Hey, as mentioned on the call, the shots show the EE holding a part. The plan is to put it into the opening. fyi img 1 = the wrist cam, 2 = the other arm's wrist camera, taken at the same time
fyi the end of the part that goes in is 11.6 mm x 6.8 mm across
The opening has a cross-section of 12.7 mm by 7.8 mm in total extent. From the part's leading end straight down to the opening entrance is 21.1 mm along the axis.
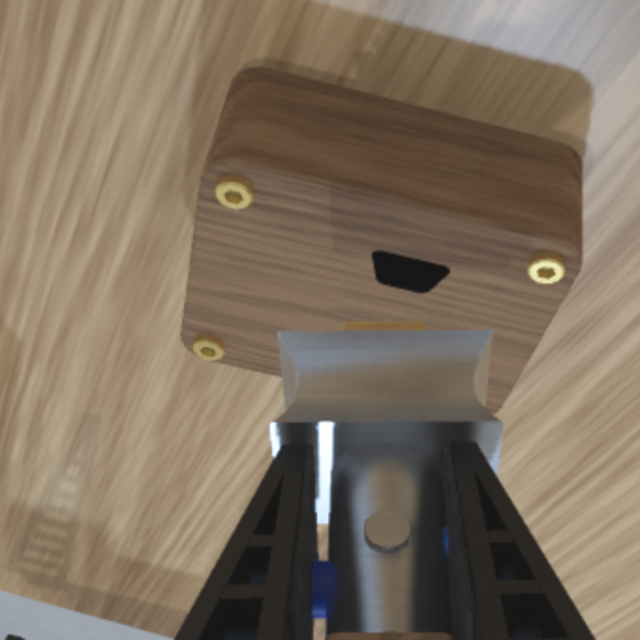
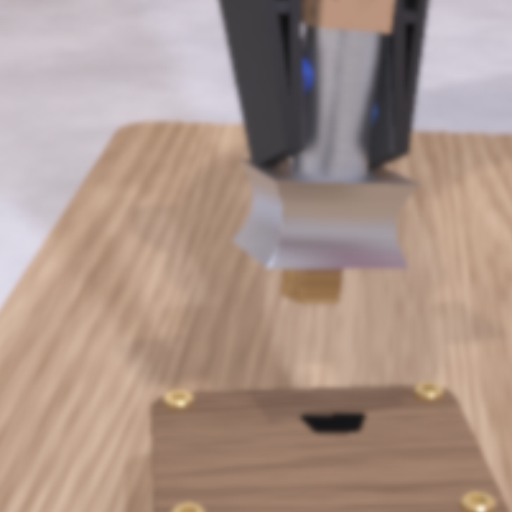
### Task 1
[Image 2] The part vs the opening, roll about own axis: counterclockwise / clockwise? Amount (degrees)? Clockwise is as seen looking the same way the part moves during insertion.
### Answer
13° counterclockwise

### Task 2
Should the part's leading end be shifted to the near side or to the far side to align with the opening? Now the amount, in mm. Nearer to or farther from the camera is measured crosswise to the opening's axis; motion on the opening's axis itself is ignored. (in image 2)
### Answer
8.7 mm to the near side

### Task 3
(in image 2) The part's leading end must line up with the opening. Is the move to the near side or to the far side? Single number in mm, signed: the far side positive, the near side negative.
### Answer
-8.7

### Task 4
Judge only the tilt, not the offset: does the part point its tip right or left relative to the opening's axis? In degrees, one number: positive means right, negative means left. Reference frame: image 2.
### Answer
-4

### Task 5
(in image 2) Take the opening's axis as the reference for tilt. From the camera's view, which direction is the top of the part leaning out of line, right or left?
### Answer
Right

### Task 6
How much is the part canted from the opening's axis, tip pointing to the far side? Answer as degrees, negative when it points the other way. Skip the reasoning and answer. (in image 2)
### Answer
-9

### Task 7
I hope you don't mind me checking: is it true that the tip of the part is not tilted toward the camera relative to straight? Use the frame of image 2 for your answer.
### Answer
No

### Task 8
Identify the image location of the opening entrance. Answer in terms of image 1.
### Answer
[407, 273]

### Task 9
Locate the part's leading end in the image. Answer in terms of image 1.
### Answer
[384, 338]

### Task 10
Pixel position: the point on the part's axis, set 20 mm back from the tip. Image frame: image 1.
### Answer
[386, 451]

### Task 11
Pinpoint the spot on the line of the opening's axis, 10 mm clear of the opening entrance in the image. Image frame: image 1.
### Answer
[400, 322]

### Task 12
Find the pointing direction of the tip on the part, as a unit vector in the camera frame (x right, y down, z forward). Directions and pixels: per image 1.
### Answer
[0.00, -0.71, 0.71]

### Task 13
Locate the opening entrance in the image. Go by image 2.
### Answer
[335, 423]

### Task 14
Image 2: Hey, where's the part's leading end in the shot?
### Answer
[314, 299]

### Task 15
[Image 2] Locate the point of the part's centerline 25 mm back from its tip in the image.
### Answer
[329, 164]

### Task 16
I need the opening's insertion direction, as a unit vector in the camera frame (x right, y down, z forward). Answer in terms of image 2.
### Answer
[-0.01, 0.88, 0.47]

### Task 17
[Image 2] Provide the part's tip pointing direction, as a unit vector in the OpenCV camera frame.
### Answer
[-0.09, 0.94, 0.33]

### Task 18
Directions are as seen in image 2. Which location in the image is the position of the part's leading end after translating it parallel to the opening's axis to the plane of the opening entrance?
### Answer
[310, 400]

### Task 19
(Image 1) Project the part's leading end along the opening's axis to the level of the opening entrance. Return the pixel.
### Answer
[400, 229]
